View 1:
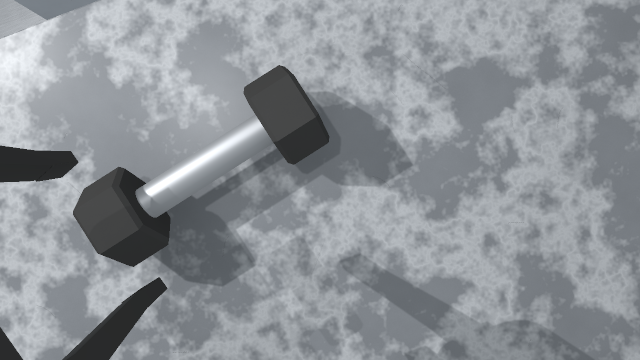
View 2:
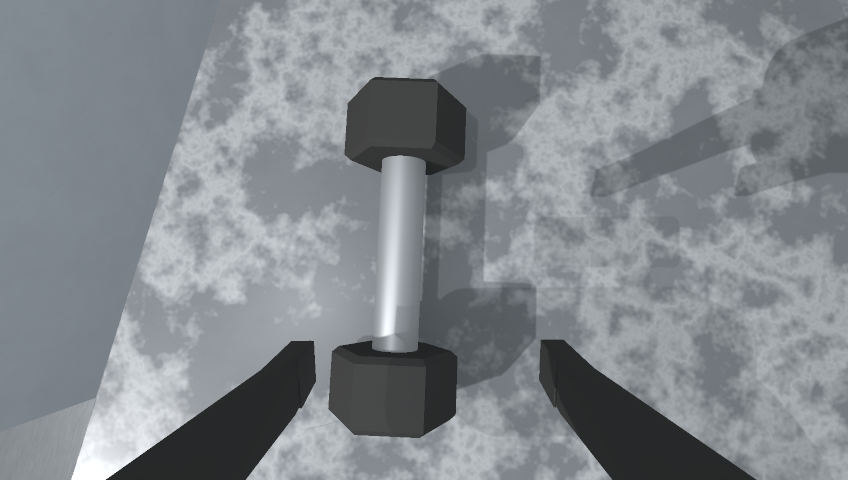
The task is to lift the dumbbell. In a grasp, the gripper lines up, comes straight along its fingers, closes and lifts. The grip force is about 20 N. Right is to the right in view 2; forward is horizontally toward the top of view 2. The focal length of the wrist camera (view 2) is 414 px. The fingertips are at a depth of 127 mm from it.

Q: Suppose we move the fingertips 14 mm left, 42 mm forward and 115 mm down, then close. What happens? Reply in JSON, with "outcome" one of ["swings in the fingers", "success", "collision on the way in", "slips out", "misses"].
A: {"outcome": "success"}

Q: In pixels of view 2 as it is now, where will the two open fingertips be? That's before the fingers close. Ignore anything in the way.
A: (344, 250) and (460, 249)

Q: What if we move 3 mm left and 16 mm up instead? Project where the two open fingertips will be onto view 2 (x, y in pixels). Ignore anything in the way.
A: (287, 372) and (543, 371)

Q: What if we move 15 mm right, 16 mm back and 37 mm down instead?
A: (377, 383) and (554, 383)

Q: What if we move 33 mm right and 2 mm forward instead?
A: (423, 355) and (648, 354)
